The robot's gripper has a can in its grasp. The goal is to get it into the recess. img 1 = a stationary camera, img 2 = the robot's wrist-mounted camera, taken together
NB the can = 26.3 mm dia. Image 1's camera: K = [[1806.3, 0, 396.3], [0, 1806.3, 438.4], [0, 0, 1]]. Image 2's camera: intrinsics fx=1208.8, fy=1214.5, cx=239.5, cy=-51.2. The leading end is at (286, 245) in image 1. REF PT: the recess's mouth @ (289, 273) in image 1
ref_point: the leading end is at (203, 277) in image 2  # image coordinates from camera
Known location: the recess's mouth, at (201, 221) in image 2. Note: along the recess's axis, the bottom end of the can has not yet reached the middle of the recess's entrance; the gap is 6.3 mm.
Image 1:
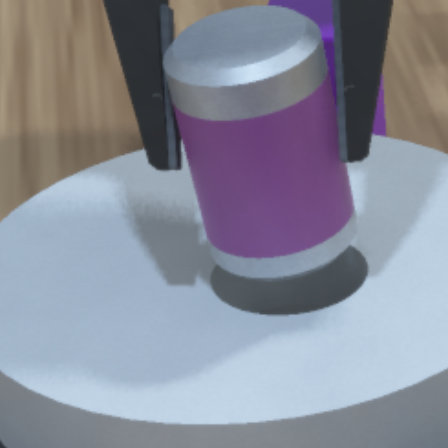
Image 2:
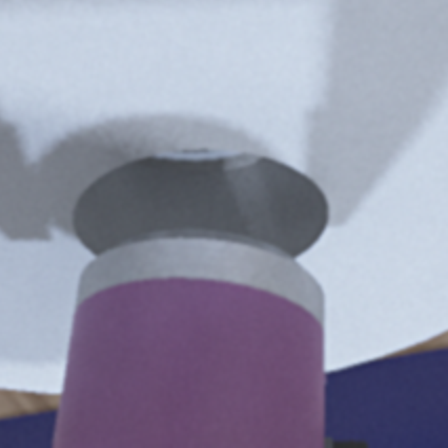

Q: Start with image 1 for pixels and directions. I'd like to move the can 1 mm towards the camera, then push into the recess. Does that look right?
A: Not yet. That move goes the wrong way. Swing the can's back end 6 degrees right, pivoting on its leading end. Shift the can 1 mm away from the camera. Then slide it straight in.
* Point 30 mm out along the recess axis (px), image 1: (273, 120)
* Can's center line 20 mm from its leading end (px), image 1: (263, 146)
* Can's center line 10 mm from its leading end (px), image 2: (195, 369)
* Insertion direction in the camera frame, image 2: [-0.04, -0.74, 0.68]
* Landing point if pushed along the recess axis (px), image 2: (202, 225)
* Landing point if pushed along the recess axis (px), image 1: (289, 276)
